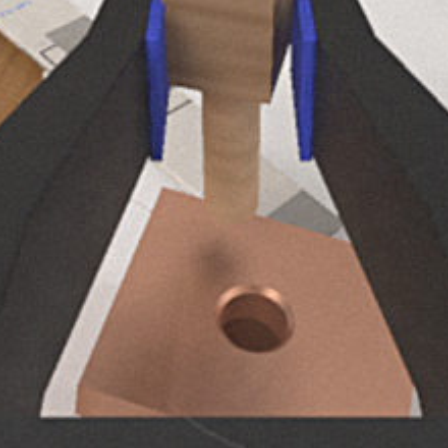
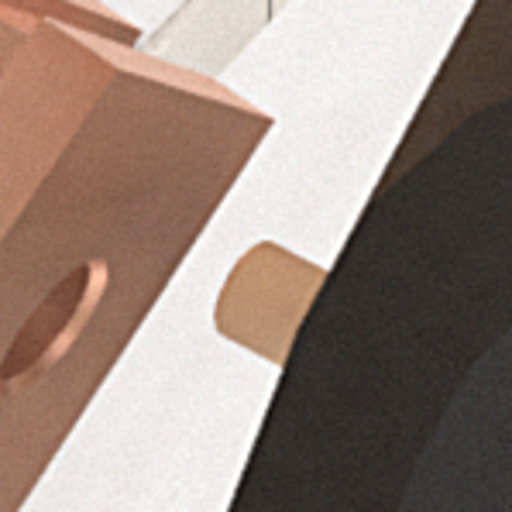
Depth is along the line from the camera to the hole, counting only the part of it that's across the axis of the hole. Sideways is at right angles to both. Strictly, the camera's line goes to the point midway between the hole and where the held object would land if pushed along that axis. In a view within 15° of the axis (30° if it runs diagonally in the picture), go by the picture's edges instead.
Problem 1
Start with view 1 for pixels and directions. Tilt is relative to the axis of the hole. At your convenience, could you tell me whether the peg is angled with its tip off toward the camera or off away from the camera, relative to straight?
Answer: Away
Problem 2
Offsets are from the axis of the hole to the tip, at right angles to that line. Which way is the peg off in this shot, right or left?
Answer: It's off to the left.
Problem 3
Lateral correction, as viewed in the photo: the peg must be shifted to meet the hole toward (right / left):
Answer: Right
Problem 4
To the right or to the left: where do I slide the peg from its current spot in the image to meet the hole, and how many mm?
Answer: To the right, 7.1 mm
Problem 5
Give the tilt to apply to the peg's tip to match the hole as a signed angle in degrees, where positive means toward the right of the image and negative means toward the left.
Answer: -7°
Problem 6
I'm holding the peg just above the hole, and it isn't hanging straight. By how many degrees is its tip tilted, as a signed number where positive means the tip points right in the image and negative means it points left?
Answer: 7°
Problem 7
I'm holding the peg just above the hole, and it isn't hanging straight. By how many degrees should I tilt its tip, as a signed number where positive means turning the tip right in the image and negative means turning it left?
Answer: -7°
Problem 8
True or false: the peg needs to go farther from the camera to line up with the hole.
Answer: False
